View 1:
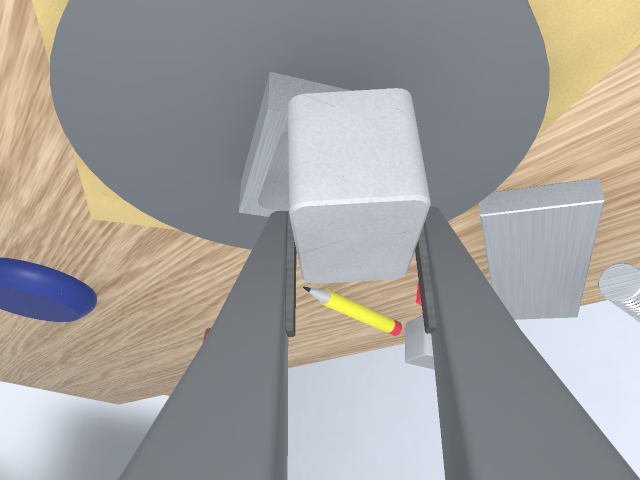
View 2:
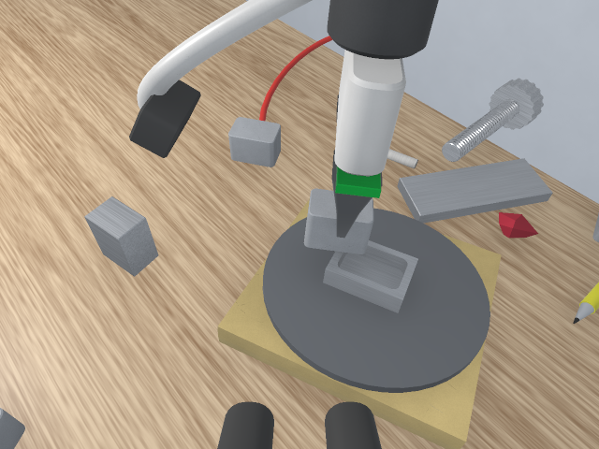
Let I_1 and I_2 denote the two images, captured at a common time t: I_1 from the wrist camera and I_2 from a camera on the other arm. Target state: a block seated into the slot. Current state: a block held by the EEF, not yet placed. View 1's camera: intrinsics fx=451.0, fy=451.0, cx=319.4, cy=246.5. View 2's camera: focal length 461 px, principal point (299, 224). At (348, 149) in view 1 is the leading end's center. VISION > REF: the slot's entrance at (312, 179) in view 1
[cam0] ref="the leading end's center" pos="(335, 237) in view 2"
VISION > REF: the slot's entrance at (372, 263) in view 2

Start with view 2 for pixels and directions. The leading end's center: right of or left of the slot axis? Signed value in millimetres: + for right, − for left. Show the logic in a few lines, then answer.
Leading end at (335, 237), slot at (372, 263)
Gap along the axis ≈ 11.0 mm
Pushed straight in, it lands at (333, 247)
Its miss has a component of 42.4 px left
Scale that way ≈ 1.38 px/mm
Offset = 42.4 / 1.38 = 30.7 mm
=> -30.7
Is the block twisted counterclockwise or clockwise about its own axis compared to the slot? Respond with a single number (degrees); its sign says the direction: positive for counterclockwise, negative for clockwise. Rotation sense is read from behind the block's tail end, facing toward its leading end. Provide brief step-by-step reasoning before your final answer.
Across its leading end, its midline runs from (306, 233) to (364, 241)
Matched to the slot, that would run from (308, 227) to (362, 247)
So it's rolled about 19° counterclockwise
=> +19
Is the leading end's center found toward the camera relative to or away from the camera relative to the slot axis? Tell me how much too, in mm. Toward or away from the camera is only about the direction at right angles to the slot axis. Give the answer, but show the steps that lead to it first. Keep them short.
View 2: leading end at (335, 237), slot at (372, 263)
View 1: leading end at (348, 149), slot at (312, 179)
Let g be the gap along the axis, d the offset away from view 2's camera, and s the offset to the right in view 2
s ≈ -30.7 mm
In view 2 it looks 10.9 mm out along the axis: 0.69 g + 0.72 d + 0.05 s = 10.9
In view 1 it looks 9.8 mm across the axis (right is positive): 0.99 d - 0.11 s = 9.8
Solving: g = 11.3 mm, d = 6.5 mm
=> Away, 6.5 mm
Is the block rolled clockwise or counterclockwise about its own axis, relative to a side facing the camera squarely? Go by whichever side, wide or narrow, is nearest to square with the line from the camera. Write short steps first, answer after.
Across its leading end, its midline runs from (306, 233) to (364, 241)
Square to the camera, that would run from (306, 231) to (364, 243)
So it's rolled about 6° counterclockwise
=> Counterclockwise
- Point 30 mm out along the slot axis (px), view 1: (313, 258)
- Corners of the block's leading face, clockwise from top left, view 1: (289, 94), (410, 87), (391, 189), (302, 194)
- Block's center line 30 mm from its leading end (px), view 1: (356, 246)
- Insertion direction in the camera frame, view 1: [-0.01, -0.89, 0.46]
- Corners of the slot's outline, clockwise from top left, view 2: (350, 239), (409, 261), (397, 291), (335, 266)
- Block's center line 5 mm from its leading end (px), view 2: (336, 232)
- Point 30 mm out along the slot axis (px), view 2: (381, 234)
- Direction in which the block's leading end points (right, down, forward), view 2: [-0.09, 0.74, 0.66]
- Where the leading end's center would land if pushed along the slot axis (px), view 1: (346, 118)
